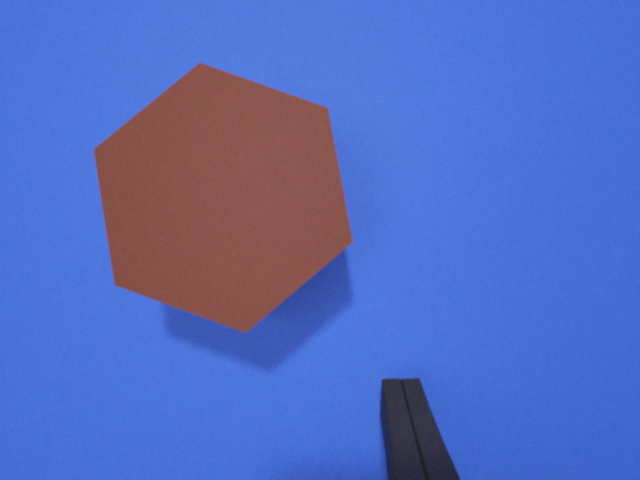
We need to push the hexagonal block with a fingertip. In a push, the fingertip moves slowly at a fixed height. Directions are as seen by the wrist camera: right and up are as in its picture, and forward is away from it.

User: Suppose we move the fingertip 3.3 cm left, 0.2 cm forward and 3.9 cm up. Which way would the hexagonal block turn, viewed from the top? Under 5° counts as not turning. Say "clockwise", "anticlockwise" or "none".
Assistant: none

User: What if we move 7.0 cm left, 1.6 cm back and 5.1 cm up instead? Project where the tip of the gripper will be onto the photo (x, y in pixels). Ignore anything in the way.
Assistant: (128, 211)

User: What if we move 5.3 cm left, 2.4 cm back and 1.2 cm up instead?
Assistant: (190, 380)
